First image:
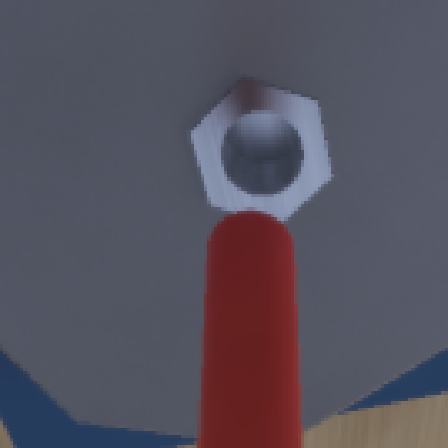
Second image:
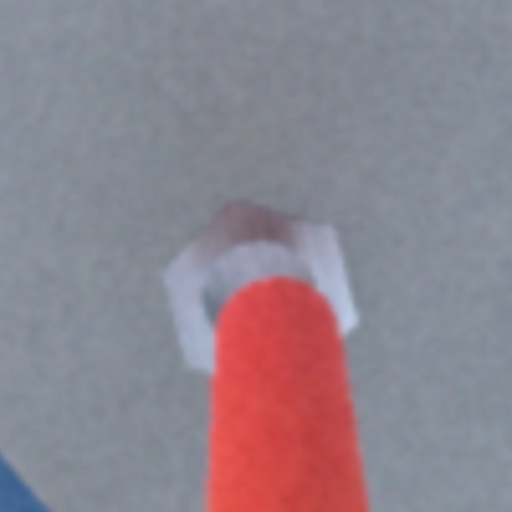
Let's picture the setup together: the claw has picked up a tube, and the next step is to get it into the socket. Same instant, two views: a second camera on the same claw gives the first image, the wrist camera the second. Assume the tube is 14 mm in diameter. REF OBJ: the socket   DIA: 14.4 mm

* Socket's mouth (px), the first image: [262, 155]
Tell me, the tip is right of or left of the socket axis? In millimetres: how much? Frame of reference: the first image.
2.0 mm left
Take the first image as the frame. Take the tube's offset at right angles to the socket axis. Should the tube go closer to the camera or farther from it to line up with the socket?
Closer
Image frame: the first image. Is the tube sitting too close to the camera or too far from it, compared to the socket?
Too far
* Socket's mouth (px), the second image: [259, 297]
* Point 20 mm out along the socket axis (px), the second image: [260, 341]
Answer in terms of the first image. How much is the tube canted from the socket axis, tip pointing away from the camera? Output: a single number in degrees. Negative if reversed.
0.0
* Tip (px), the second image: [278, 337]
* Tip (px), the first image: [250, 252]
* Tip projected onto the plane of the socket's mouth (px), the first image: [250, 170]
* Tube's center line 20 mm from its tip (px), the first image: [250, 322]
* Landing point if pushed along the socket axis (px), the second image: [275, 276]
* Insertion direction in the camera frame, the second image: [-0.07, -0.42, 0.90]
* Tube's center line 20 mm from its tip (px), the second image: [281, 391]
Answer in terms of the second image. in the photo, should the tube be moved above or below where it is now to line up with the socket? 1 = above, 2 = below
2
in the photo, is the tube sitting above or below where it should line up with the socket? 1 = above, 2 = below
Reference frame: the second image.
1
